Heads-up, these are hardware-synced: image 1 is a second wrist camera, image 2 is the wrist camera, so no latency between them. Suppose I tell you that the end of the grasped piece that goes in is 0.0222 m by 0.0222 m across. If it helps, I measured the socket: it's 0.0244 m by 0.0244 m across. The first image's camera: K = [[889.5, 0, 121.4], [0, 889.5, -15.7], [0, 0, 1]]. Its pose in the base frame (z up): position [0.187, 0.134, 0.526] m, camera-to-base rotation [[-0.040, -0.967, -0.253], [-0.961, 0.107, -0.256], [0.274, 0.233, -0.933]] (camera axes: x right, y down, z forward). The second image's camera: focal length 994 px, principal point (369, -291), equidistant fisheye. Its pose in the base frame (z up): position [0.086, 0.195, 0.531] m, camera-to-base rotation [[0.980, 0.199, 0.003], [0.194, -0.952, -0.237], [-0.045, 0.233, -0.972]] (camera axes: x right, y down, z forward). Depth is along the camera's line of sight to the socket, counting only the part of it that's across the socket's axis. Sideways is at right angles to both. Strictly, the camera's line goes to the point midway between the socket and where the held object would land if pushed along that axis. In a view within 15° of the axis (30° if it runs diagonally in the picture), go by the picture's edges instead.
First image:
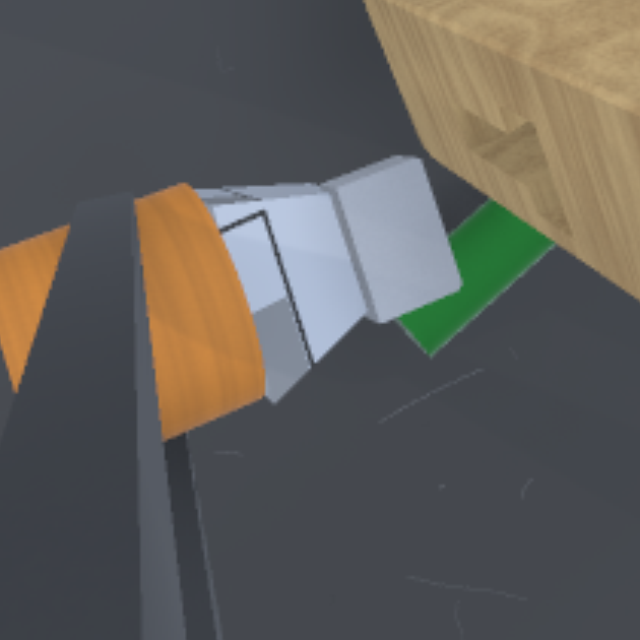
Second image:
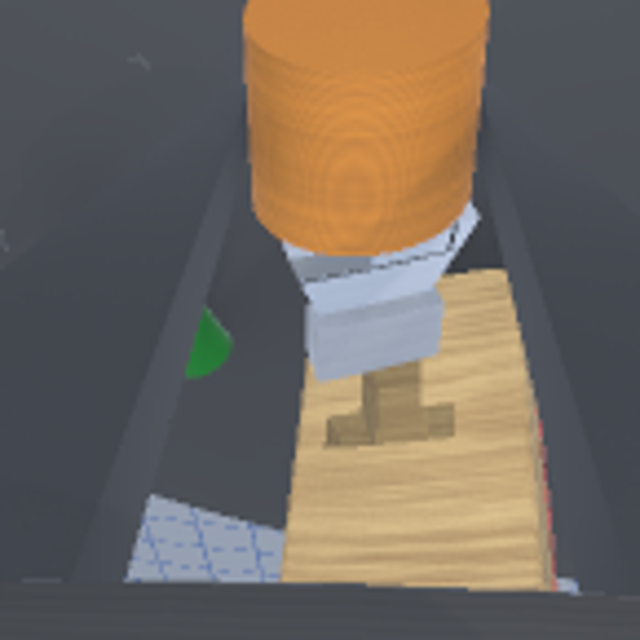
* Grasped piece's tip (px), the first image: (407, 212)
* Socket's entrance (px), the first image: (503, 152)
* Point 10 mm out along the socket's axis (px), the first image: (457, 181)
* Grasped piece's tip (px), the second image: (359, 328)
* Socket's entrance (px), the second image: (390, 395)
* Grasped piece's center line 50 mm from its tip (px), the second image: (364, 129)
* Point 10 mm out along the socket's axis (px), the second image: (379, 366)
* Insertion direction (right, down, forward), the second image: [0.22, 0.95, 0.22]
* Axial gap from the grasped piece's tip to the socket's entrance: 19.7 mm
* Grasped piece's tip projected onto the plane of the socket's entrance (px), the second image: (382, 388)
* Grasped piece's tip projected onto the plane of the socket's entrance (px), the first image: (498, 154)
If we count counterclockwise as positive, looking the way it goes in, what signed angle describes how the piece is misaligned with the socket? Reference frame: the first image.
21°
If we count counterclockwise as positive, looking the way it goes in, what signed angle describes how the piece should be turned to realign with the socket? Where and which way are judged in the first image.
-21°
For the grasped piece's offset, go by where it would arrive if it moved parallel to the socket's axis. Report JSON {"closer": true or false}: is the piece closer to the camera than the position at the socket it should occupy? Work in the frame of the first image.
{"closer": false}
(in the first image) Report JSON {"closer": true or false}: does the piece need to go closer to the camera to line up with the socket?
{"closer": true}
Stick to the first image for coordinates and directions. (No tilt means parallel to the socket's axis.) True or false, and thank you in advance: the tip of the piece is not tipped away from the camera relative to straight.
False
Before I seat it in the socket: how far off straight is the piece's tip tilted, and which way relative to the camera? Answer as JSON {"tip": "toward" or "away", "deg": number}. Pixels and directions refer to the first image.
{"tip": "away", "deg": 11}
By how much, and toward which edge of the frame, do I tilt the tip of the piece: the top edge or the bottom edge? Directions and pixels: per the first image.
9° toward the top edge
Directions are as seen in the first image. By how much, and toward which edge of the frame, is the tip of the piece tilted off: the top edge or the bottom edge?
9° toward the bottom edge
